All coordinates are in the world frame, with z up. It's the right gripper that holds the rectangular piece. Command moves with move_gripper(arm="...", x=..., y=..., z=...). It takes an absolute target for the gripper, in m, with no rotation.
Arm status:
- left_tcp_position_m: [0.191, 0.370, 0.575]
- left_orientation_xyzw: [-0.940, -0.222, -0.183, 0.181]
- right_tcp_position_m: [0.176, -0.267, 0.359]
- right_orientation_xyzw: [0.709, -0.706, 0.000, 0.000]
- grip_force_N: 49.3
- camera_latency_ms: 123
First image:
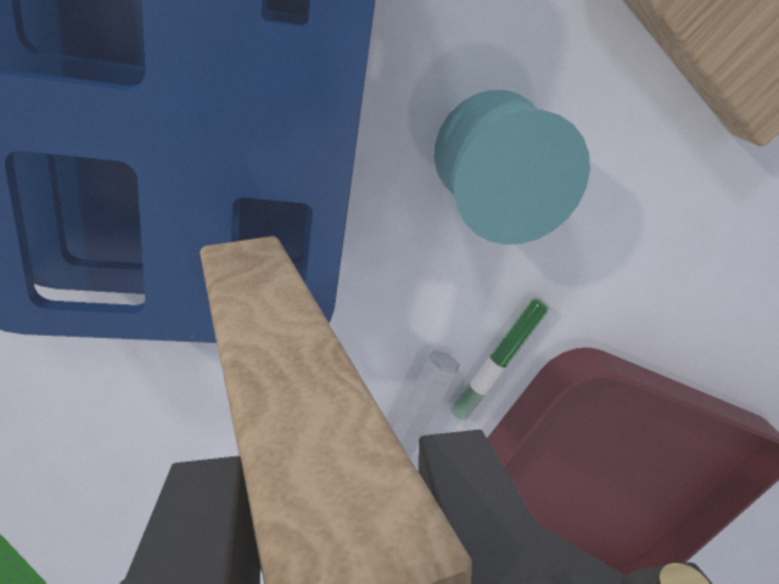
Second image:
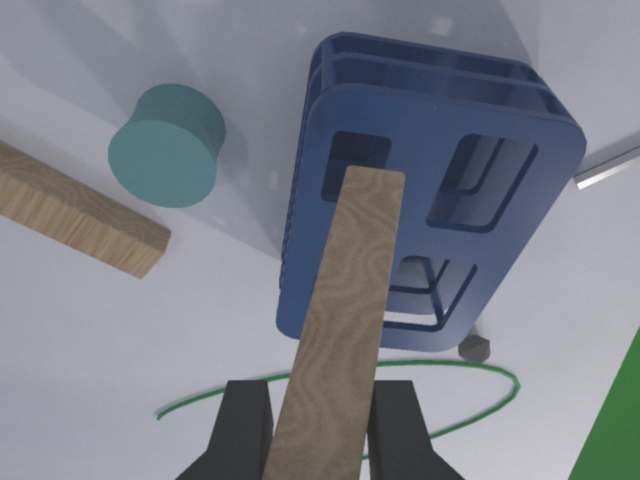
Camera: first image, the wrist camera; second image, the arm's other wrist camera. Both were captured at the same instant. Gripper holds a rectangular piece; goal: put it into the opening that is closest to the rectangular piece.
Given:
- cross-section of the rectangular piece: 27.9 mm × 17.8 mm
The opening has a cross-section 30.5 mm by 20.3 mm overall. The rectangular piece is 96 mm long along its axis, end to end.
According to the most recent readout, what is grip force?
49.3 N

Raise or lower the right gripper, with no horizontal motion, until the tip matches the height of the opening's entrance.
move_gripper(arm="right", x=0.176, y=-0.267, z=0.341)

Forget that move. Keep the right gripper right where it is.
move_gripper(arm="right", x=0.176, y=-0.267, z=0.359)
